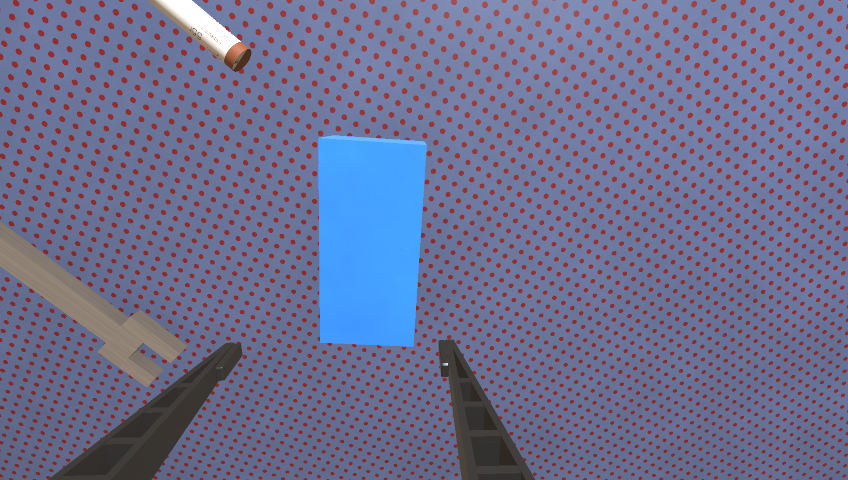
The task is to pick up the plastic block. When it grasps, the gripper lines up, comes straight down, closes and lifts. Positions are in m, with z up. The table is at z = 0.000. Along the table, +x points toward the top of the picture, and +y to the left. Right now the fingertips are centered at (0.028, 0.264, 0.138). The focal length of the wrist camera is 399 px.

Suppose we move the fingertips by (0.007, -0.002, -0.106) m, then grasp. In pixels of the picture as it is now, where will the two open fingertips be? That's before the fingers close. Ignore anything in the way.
(315, 243) and (431, 242)

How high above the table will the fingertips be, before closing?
0.032 m

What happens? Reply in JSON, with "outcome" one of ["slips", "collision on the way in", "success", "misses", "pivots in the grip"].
{"outcome": "success"}

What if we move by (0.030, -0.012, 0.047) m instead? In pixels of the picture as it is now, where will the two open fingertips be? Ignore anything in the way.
(192, 342) and (504, 337)

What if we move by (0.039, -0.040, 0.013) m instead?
(341, 255) and (572, 253)

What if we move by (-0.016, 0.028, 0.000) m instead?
(171, 388) and (362, 384)

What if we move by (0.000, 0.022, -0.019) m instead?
(207, 323) and (382, 321)
